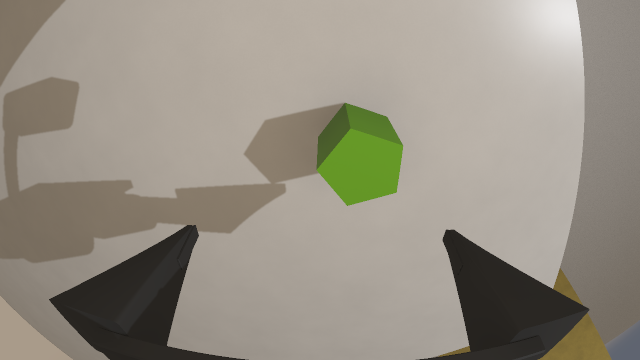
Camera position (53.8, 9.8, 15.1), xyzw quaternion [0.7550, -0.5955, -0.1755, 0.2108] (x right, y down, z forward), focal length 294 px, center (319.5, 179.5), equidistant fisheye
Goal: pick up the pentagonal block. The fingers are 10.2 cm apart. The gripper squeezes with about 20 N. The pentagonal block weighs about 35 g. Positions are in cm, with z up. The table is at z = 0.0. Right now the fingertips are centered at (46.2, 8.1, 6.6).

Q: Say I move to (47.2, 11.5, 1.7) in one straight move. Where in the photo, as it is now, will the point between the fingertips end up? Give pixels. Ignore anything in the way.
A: (262, 141)

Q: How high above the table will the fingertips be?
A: 1.7 cm

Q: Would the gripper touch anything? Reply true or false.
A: true

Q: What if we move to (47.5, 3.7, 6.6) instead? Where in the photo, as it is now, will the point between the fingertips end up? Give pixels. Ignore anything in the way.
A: (435, 228)

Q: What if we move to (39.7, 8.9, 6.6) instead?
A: (279, 316)

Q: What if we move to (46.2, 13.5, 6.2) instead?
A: (191, 200)

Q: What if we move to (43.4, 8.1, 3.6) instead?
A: (309, 234)

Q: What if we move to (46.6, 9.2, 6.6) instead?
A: (295, 222)

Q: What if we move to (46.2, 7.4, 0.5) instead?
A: (335, 163)

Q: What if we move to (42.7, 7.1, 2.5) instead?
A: (325, 233)
